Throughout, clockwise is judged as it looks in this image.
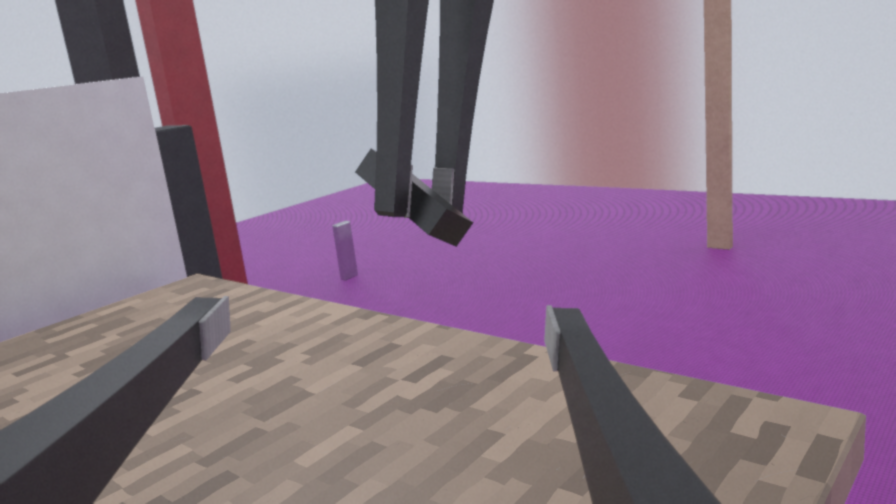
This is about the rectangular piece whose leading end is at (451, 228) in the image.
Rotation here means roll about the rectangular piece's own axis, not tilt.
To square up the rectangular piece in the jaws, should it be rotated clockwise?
No

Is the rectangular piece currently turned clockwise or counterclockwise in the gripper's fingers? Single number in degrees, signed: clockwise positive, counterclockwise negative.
16
